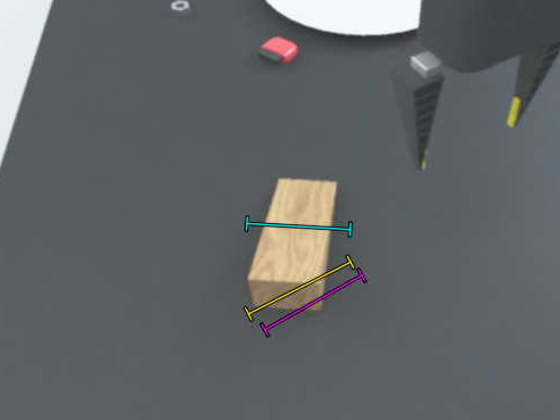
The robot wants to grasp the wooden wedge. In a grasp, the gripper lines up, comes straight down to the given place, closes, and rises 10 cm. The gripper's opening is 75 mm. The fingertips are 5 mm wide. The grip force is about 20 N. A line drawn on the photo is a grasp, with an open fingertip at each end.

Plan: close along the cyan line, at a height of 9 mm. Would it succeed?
Yes
